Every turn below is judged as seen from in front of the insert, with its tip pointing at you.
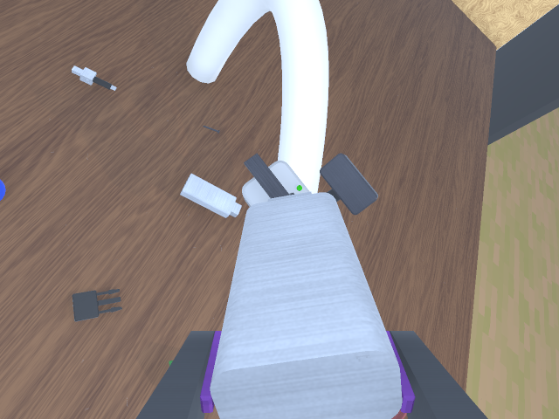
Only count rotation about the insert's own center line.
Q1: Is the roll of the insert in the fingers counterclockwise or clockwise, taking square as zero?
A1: clockwise
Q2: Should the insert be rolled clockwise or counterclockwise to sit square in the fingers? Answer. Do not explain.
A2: counterclockwise
